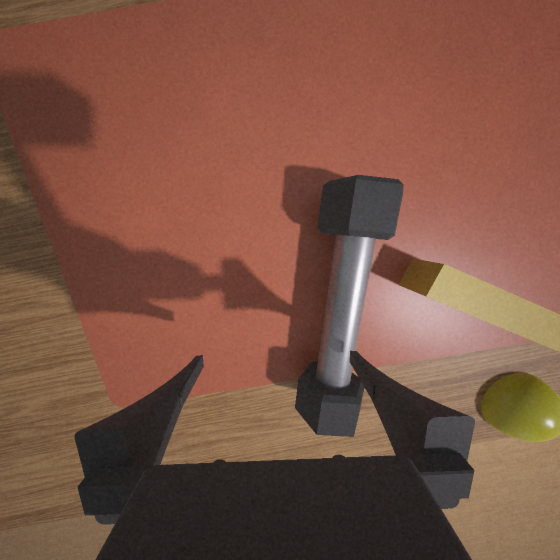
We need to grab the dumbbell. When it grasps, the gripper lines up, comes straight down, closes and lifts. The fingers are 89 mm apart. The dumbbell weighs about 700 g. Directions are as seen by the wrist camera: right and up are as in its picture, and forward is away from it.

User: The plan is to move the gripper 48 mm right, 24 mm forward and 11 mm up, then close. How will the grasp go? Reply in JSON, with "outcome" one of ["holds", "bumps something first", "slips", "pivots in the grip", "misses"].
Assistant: {"outcome": "holds"}

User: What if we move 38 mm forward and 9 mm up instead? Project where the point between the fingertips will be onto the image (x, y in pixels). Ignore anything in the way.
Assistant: [277, 329]

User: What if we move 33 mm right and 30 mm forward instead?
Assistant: [321, 343]

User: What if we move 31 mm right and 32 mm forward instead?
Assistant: [318, 343]
